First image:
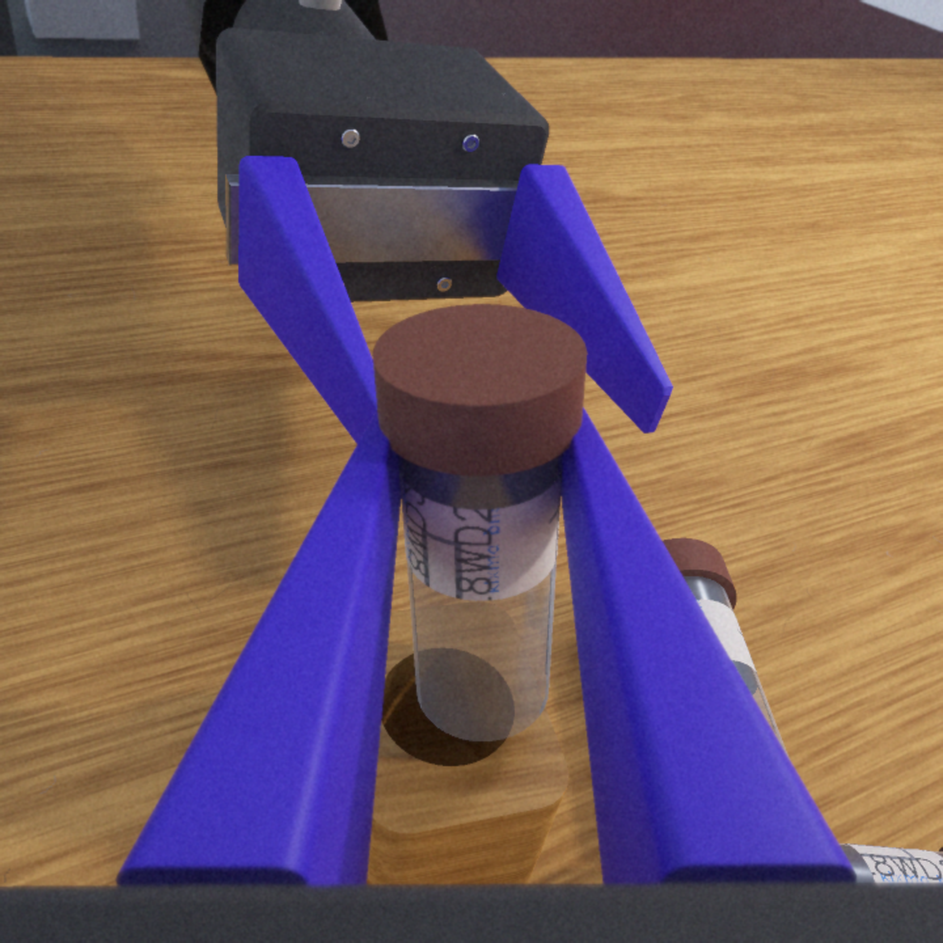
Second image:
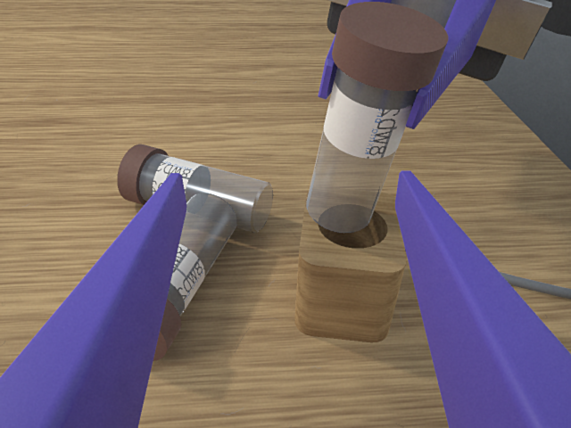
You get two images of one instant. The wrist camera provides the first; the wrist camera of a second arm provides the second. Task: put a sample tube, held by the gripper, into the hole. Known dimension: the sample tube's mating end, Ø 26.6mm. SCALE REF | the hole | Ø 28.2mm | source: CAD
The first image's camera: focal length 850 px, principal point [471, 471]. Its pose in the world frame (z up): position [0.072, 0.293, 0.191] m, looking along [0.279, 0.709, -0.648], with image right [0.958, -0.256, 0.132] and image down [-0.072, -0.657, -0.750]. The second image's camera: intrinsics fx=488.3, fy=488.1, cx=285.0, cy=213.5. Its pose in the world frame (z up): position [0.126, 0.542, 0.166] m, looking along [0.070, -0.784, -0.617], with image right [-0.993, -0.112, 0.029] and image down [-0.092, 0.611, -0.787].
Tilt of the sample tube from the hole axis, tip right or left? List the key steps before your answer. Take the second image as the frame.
Tip at [338, 209]
50 mm back along its center line: [370, 103]
If it were straight, that would be at [352, 92]
The difference has a component of 19.1 px right
At about 3.02 px/mm, that's 19.1 / 3.02 = 6.3 mm
Its upper end leans asin(6.3 / 50) = 7° that way, so its tip points left
Answer: Left
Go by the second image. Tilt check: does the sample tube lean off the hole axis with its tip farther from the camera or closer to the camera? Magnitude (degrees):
Farther, 7°
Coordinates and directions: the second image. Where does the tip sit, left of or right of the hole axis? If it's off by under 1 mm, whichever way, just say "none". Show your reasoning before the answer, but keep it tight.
Tip at [338, 209], hole at [352, 225]
Gap along the axis ≈ 5.8 mm
Pushed straight in, it lands at [337, 221]
Its miss has a component of 16.0 px left
Scale that way ≈ 2.47 px/mm
Offset = 16.0 / 2.47 = 6.5 mm
Answer: Left
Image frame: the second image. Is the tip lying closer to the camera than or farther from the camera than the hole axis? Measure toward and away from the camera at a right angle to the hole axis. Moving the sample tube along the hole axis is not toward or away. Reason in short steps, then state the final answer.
The second image: tip at [338, 209], hole at [352, 225]
The first image: tip at [482, 689], hole at [447, 703]
Let g be the gap along the axis, d the offset away from the second image's camera, and s the offset to the right in the second image
s ≈ -6.5 mm
In the second image it looks 5.2 mm out along the axis: 0.78 g + 0.62 d + 0.01 s = 5.2
In the first image it looks 4.1 mm out along the axis: 0.56 g - 0.78 d - 0.28 s = 4.1
Solving: g = 5.8 mm, d = 1.2 mm
Answer: Farther
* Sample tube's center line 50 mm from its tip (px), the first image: [480, 492]
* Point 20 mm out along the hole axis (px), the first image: [459, 643]
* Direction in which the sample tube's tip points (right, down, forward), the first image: [0.01, 0.81, 0.59]
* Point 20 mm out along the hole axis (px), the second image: [358, 184]
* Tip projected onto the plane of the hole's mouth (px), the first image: [478, 705]
